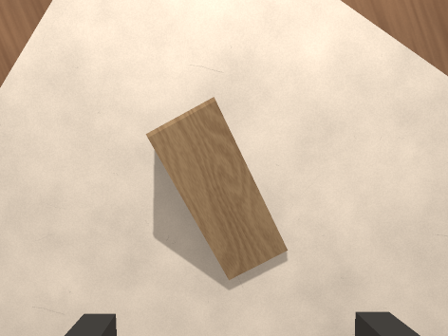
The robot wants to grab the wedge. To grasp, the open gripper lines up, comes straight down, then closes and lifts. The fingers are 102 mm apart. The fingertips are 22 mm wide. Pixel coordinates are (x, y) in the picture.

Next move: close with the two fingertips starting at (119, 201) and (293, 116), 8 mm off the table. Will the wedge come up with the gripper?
Yes.
